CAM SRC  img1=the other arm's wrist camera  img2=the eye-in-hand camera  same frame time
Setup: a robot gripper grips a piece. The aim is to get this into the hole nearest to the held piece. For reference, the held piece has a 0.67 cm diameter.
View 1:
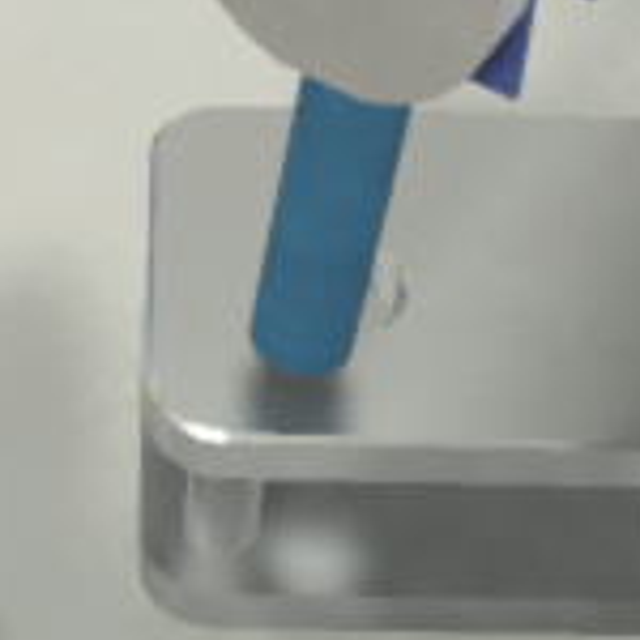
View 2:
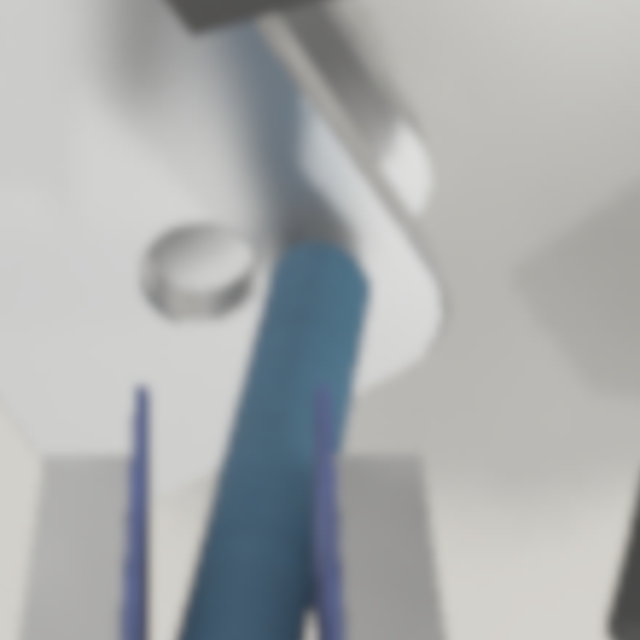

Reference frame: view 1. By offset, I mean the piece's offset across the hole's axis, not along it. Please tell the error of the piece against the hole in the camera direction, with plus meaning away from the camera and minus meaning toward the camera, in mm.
-7.1 mm

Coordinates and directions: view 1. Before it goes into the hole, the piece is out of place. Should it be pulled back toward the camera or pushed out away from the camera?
Pushed out

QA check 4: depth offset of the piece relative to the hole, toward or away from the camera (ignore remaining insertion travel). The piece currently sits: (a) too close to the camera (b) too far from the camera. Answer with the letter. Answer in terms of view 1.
a

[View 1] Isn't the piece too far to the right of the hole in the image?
No

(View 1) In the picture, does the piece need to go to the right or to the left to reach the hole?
It needs to go to the right.

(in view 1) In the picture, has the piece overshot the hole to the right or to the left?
It has overshot to the left.

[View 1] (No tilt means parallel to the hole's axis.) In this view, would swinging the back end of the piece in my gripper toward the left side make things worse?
No

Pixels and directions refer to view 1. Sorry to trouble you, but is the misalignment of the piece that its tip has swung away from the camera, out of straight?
No

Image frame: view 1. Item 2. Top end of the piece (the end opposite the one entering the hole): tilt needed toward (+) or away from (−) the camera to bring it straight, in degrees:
7.3°
